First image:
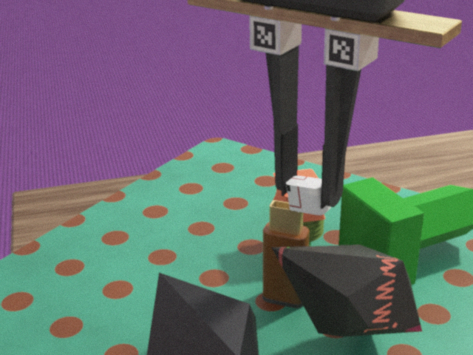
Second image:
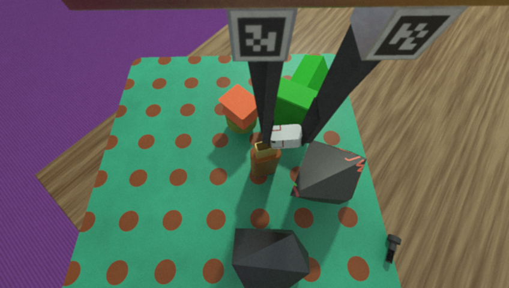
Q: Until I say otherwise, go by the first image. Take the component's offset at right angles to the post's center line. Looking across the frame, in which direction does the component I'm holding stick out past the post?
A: To the right.
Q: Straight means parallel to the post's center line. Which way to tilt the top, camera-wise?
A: Toward the camera.
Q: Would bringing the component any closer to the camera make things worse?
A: Yes
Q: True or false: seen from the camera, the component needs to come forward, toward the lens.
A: False
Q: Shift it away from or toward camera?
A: Away
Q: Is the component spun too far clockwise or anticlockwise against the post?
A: clockwise
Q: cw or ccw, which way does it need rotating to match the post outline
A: ccw
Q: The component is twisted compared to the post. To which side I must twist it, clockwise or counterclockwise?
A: Counterclockwise
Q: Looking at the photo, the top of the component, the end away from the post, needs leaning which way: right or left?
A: right
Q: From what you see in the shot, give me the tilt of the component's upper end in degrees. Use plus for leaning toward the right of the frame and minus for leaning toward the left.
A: -9°
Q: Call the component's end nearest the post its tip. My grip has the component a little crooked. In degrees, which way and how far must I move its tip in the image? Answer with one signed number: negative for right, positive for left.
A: 9°
